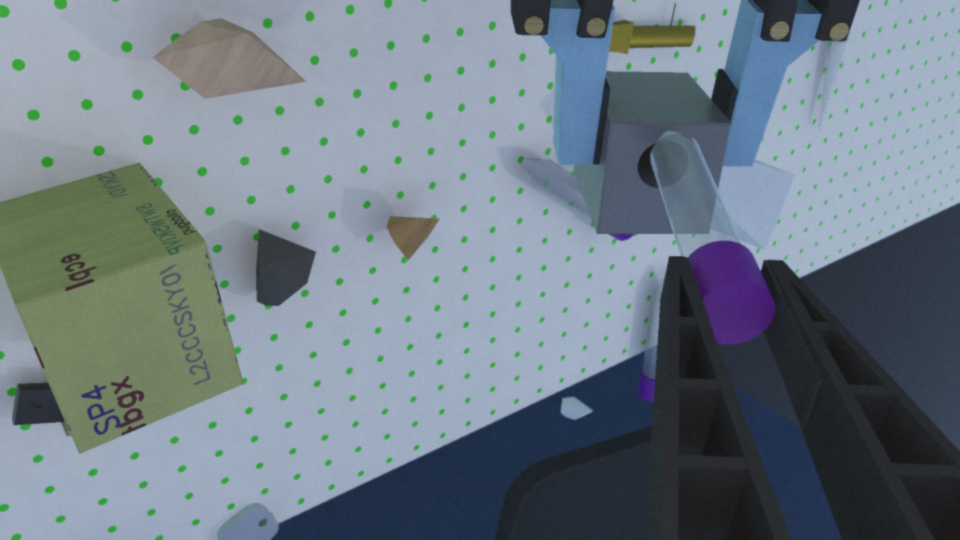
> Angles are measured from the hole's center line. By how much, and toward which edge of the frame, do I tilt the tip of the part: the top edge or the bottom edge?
4.2° toward the bottom edge
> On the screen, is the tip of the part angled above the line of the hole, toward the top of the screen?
Yes
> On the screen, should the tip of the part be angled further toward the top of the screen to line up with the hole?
No
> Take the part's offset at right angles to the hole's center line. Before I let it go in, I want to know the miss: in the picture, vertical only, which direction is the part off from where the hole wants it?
Up
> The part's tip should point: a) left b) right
a
